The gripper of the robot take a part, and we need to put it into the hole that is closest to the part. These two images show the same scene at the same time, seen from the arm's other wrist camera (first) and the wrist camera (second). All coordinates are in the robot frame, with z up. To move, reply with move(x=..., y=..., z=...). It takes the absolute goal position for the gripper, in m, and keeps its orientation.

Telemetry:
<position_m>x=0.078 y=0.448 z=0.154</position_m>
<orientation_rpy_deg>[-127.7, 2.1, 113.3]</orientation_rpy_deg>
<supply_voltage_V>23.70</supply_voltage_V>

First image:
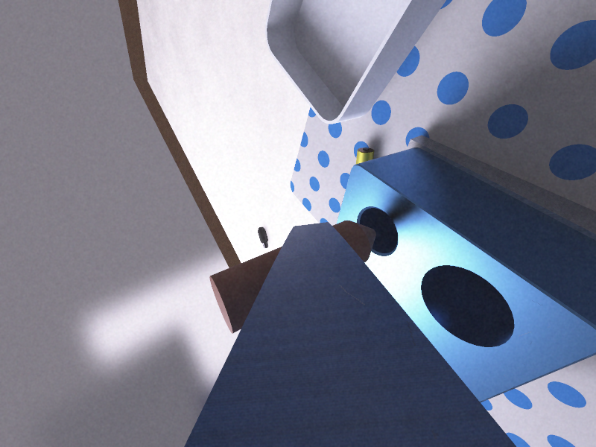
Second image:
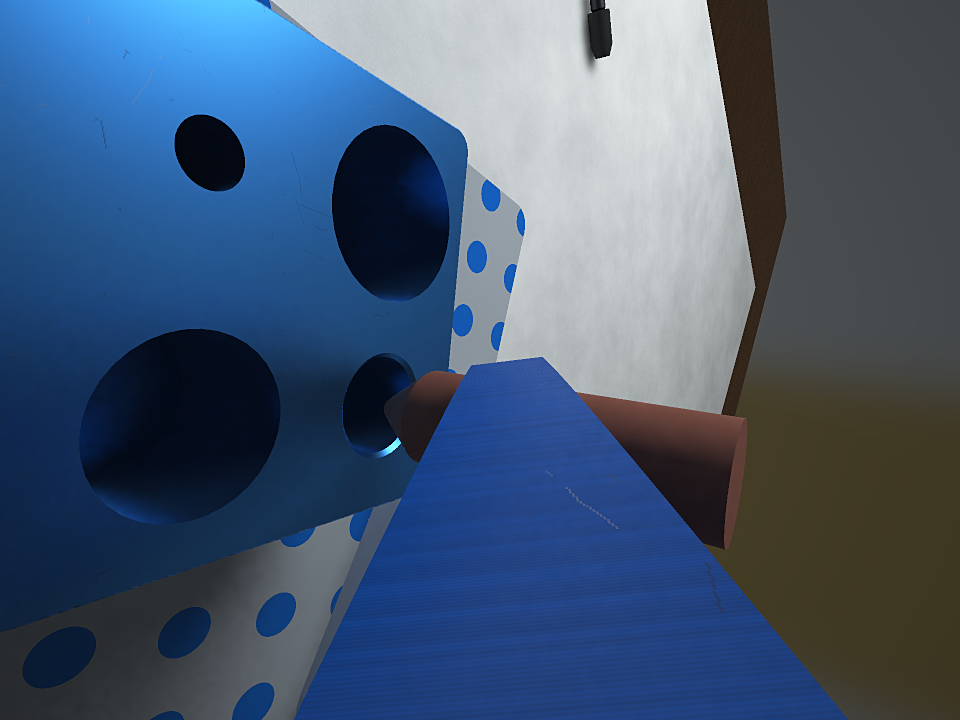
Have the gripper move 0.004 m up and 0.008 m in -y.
move(x=0.078, y=0.440, z=0.158)
